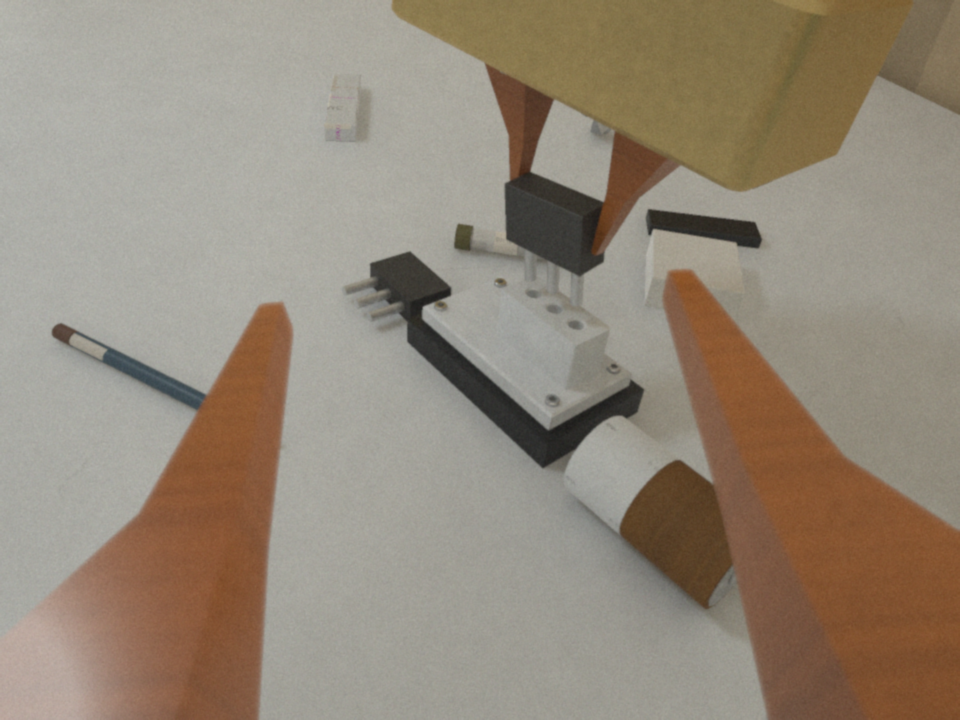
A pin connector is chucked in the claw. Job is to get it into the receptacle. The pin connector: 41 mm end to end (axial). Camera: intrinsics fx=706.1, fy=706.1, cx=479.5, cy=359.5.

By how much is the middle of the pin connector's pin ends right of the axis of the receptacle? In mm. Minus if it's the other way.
-1.9
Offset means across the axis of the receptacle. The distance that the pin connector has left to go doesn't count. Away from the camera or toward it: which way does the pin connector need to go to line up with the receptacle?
toward
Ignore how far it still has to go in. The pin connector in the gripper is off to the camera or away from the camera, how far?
Away from the camera, 1.7 mm.
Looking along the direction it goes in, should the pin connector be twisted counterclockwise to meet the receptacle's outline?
No.
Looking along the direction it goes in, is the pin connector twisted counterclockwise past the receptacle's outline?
Yes.
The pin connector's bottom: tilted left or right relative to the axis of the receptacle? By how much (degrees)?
right, 7°
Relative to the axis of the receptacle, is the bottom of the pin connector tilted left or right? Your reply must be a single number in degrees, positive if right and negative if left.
7
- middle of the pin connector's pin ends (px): [552, 290]
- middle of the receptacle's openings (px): [554, 307]
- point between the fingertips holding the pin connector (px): [555, 226]
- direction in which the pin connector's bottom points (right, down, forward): [0.05, 0.76, 0.64]
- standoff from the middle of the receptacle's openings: 6.7 mm
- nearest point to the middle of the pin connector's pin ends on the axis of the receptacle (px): [557, 293]
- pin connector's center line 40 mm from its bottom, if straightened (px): [569, 195]
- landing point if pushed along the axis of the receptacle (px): [550, 304]
